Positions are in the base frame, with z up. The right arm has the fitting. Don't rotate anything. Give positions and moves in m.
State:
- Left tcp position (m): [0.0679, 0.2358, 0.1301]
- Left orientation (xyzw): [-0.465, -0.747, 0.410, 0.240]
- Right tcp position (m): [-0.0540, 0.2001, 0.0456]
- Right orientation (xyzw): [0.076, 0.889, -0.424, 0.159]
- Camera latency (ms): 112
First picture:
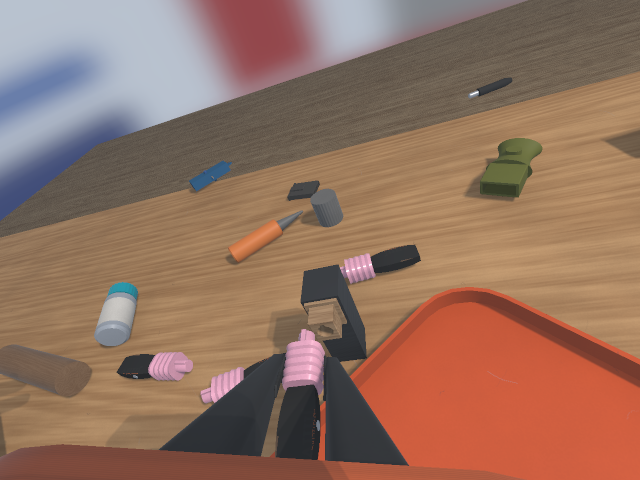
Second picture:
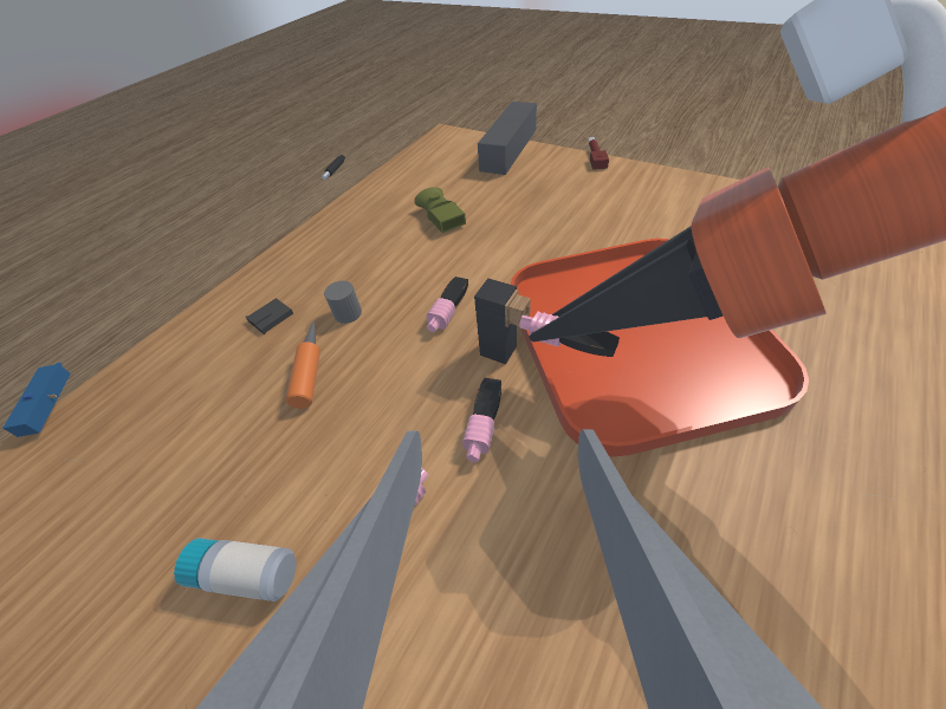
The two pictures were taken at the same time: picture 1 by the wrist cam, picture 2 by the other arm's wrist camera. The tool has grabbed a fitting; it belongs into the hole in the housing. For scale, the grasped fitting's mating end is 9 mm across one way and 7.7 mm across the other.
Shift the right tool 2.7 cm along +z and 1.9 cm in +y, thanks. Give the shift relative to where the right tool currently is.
[0.0000, 0.0190, 0.0270]
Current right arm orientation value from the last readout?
[0.076, 0.889, -0.424, 0.159]
